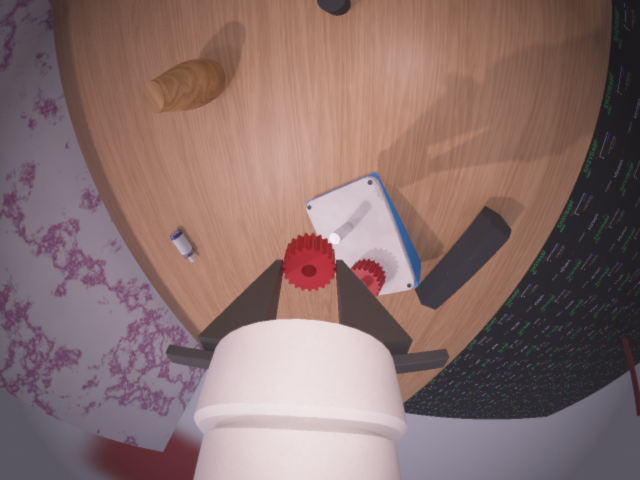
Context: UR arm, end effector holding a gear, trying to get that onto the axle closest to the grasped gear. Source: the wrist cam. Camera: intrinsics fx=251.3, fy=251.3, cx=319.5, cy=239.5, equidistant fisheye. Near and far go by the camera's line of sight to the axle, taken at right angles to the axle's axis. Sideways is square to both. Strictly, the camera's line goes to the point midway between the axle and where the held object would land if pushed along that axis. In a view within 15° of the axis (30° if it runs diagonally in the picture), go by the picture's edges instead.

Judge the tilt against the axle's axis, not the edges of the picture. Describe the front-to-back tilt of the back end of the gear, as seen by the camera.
Leaning toward the camera

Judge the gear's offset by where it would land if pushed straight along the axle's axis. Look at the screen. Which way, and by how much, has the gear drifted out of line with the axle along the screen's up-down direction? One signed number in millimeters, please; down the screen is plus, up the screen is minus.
-2.8 mm

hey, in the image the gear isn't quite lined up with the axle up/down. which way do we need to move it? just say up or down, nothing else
down

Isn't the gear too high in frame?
Yes

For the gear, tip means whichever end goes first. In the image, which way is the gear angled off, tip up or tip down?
Tip up

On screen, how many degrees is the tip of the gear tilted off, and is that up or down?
23°, up

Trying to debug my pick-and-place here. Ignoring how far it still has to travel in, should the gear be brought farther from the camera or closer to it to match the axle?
Closer

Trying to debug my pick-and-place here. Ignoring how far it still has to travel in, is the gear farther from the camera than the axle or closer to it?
Farther

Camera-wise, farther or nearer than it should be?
Farther
